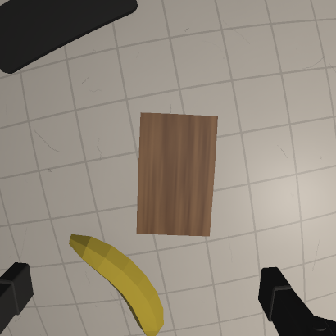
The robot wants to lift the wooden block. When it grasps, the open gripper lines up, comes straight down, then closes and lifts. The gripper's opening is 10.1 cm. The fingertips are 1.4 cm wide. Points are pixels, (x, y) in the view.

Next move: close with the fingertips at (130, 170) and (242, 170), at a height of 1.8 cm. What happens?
It's held firmly, and lifts cleanly.
